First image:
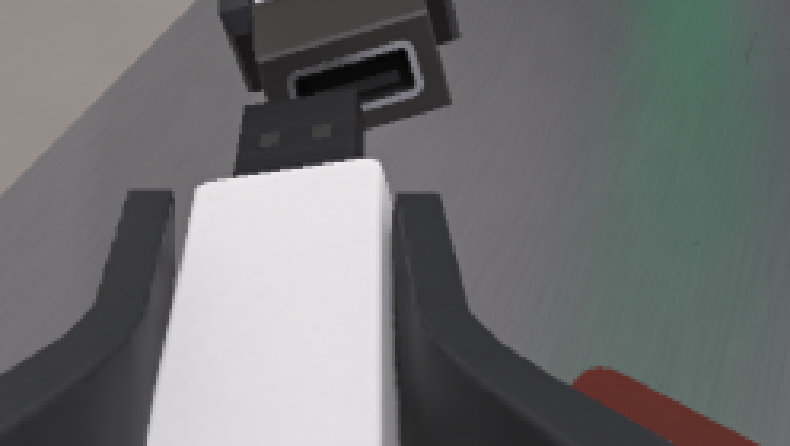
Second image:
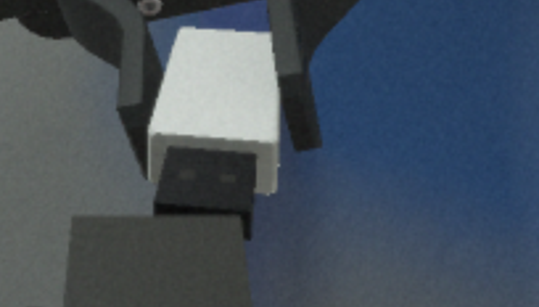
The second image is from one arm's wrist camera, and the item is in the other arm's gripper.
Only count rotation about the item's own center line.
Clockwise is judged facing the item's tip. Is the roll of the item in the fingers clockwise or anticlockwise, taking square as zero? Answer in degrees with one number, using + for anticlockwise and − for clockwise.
-14.5
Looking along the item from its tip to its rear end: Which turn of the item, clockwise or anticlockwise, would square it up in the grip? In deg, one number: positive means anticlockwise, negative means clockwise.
14.5
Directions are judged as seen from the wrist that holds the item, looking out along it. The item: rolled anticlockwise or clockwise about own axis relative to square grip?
Anticlockwise
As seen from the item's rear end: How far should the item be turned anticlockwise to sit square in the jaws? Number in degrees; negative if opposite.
-14.5
